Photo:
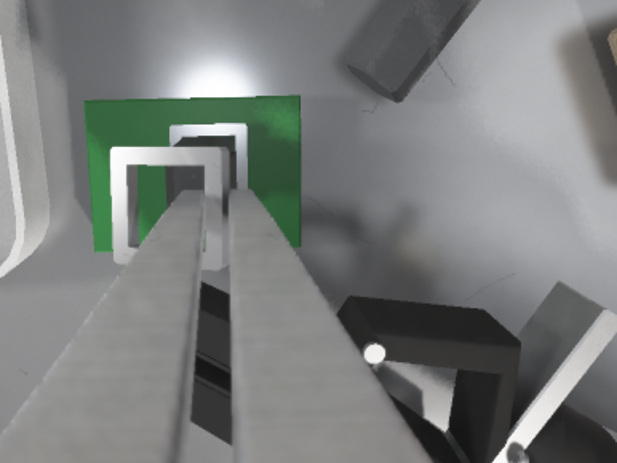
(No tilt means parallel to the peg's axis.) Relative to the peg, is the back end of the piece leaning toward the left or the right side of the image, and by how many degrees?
Toward the left side, 19.5 degrees
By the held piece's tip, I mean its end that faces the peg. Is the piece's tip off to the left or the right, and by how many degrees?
The right, 19.5°
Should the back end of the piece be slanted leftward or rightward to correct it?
It should be slanted rightward.
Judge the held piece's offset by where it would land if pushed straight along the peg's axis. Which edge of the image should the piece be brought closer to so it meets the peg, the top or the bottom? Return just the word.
top
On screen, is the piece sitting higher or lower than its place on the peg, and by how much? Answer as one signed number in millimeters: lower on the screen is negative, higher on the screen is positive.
-1.7 mm
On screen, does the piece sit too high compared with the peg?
No
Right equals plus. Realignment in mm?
4.8 mm
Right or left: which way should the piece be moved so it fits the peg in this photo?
right
